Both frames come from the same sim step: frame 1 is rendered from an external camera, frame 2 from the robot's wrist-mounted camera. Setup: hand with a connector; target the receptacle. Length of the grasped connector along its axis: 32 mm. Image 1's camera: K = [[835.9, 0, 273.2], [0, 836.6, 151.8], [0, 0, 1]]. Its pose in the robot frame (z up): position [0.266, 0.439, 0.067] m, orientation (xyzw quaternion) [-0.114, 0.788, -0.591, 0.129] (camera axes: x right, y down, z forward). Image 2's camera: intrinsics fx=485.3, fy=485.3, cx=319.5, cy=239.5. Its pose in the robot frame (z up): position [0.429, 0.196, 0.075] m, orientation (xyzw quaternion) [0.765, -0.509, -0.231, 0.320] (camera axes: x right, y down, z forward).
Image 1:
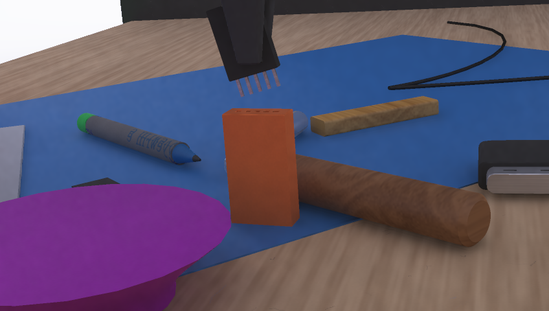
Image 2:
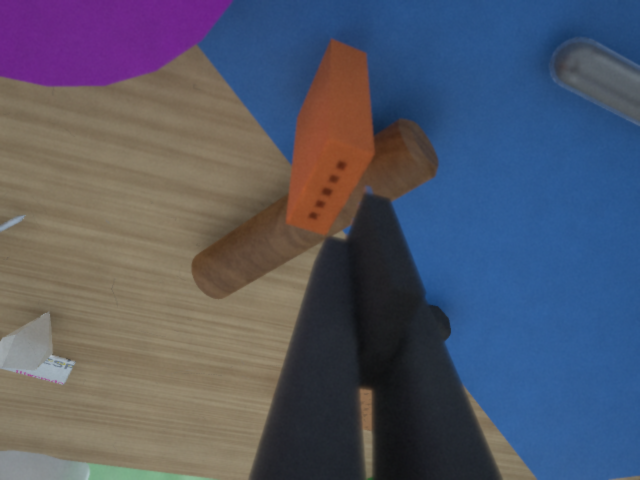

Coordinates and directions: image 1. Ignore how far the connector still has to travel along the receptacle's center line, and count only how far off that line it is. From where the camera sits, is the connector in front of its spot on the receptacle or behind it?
behind
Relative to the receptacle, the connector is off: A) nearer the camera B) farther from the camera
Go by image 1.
B
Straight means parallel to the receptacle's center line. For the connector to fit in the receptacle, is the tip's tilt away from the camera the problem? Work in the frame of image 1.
No
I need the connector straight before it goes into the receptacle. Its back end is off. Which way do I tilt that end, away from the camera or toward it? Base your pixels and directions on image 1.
Toward the camera.
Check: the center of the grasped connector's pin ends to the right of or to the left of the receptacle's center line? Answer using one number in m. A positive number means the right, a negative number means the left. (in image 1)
0.0017
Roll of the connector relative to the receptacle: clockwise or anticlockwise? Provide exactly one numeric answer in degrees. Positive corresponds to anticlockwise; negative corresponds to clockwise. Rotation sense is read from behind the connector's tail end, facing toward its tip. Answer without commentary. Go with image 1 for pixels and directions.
5
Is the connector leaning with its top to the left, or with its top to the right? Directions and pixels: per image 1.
Top to the left
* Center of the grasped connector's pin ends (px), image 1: x=260, y=91
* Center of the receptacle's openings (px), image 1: x=257, y=111
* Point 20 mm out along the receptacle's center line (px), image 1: x=253, y=54
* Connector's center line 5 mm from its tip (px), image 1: x=256, y=77
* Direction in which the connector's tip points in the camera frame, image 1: [0.31, 0.93, 0.18]
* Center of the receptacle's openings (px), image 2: x=327, y=192
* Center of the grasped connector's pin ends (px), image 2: x=354, y=220
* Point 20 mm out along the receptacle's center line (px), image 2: x=324, y=271
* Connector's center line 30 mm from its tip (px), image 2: x=380, y=331
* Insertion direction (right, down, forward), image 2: [0.03, -0.72, 0.69]
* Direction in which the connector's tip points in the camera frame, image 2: [-0.06, -0.54, 0.84]
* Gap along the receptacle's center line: 0.0059 m
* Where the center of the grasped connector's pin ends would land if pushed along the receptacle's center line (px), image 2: x=353, y=199
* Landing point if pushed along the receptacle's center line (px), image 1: x=261, y=107
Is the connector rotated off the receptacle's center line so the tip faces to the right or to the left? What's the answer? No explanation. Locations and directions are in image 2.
Left
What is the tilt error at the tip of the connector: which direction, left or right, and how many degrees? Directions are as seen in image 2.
Left, 5°
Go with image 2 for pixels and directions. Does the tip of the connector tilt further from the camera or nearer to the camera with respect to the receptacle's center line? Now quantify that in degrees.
Further, 14°
